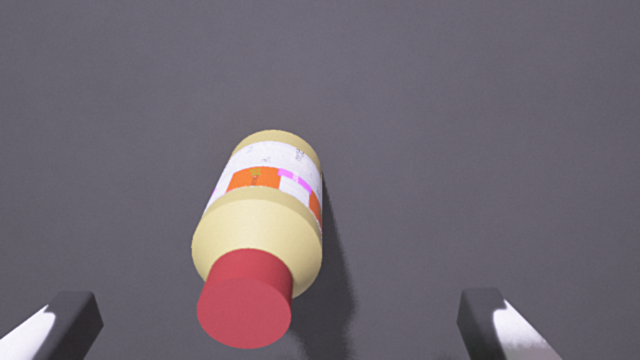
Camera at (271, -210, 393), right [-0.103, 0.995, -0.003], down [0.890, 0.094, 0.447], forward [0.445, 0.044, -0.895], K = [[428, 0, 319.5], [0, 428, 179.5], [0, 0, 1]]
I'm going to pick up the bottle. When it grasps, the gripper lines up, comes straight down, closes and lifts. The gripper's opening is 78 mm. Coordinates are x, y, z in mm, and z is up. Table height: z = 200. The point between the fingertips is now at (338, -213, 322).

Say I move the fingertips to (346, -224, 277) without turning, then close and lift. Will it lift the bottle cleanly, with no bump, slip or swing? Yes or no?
No
